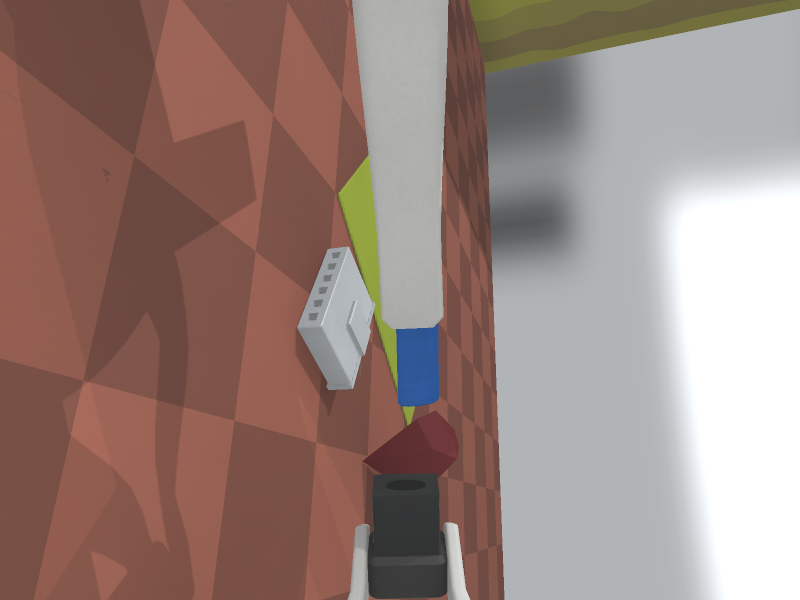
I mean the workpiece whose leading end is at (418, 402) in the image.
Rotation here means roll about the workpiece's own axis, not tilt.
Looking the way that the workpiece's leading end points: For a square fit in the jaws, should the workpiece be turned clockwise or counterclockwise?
Clockwise
